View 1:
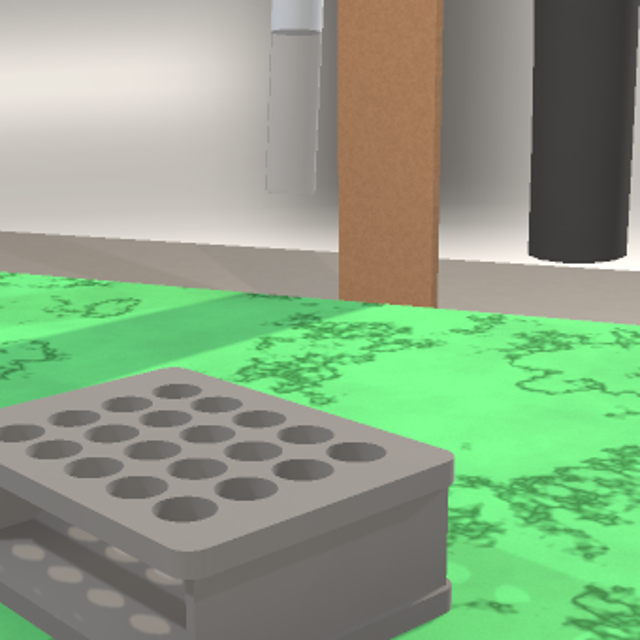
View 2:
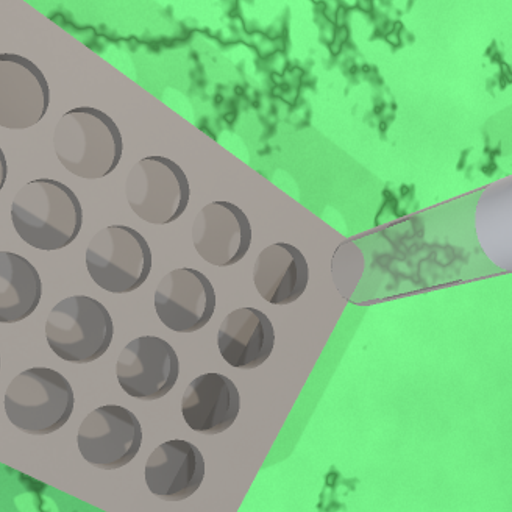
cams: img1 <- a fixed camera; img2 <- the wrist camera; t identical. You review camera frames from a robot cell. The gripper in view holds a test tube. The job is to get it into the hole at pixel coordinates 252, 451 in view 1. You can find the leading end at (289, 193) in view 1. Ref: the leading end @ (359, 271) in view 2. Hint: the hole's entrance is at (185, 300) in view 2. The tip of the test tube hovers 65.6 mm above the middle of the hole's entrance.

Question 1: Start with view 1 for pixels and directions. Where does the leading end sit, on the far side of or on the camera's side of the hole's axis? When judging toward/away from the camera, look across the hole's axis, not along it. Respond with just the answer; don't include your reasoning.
Far side
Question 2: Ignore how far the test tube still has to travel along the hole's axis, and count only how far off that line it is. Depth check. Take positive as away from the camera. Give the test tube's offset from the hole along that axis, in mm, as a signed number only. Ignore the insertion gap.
+3.8
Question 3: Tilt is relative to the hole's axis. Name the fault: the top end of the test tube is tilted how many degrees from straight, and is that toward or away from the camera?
8 degrees away from the camera
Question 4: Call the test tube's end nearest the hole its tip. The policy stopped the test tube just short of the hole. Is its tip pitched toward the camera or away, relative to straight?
Its tip is pitched toward the camera.
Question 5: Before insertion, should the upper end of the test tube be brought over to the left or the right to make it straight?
left
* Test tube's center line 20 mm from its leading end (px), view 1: (293, 111)
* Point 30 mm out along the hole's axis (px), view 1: (250, 338)
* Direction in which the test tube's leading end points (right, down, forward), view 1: [-0.03, 0.99, 0.13]
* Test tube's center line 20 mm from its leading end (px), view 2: (427, 250)
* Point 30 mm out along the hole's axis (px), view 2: (233, 304)
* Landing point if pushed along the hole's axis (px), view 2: (219, 272)
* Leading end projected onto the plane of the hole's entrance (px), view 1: (292, 445)
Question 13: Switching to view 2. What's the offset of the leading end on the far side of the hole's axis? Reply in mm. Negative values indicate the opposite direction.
8.5
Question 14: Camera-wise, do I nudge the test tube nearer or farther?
nearer
